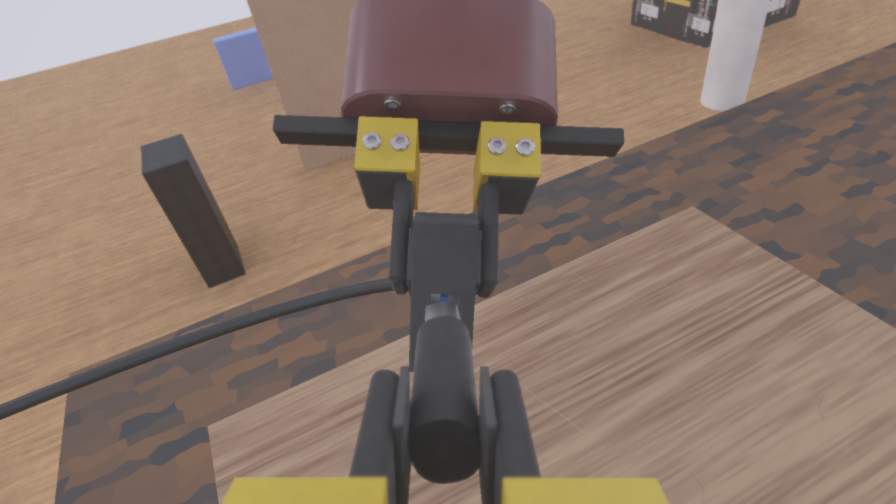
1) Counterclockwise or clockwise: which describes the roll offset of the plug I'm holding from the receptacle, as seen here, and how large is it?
Counterclockwise, 17°.
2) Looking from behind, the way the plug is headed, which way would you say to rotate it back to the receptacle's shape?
Clockwise.
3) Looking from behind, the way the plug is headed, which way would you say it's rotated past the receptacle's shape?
Counterclockwise.
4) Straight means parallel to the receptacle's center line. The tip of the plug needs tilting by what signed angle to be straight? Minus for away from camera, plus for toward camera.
-8°
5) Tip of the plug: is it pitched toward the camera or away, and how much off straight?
Toward, 8°
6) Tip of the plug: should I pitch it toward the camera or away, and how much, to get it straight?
Away, 8°
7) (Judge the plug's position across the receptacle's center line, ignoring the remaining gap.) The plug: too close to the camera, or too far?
Too close
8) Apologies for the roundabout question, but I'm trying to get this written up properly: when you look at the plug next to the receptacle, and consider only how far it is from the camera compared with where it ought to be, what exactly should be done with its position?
Move it farther from the camera
